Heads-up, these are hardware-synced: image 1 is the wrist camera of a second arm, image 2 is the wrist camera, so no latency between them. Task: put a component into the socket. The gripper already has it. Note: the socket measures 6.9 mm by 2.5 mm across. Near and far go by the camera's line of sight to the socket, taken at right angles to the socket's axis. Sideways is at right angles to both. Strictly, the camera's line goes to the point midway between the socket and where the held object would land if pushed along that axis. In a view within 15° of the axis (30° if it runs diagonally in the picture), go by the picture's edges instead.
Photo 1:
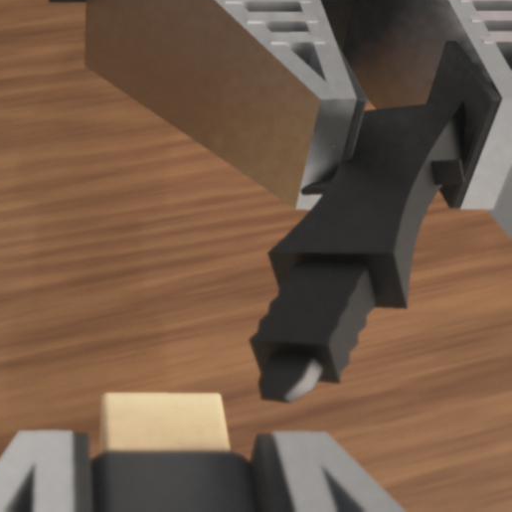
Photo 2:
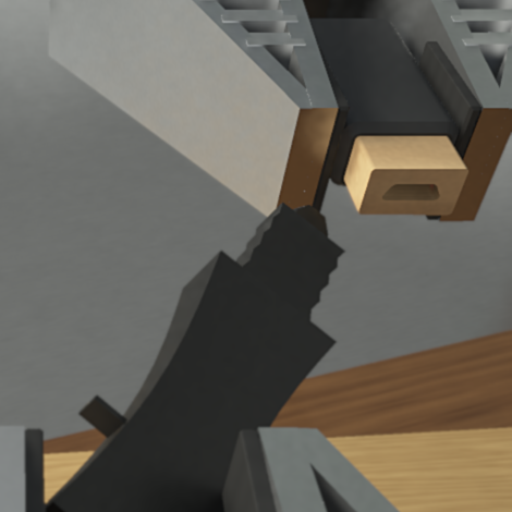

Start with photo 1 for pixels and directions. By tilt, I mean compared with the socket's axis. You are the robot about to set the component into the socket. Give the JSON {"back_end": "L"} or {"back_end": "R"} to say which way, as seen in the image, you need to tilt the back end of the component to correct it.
{"back_end": "L"}
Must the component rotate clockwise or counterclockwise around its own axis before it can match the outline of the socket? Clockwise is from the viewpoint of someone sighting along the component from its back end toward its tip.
counterclockwise
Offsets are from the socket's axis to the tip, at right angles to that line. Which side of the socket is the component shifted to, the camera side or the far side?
The far side, 4 mm.
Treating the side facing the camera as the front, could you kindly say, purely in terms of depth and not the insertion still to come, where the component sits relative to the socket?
Behind it
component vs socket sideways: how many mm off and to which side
12 mm, right
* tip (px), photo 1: x=274, y=398
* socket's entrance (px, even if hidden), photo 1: x=158, y=415
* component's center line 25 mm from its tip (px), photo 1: x=348, y=254
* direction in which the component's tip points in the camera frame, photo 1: [-0.52, 0.58, -0.62]
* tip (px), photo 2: x=315, y=212
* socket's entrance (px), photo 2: x=412, y=192
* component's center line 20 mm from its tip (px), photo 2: x=256, y=314
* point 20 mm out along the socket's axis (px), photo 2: x=473, y=310
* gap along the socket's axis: 0.3 cm
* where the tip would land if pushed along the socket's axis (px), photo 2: x=309, y=197
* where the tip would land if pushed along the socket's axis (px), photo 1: x=279, y=421
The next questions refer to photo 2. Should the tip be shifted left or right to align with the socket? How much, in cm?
right, 1.1 cm
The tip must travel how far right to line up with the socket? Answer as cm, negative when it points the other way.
+1.1
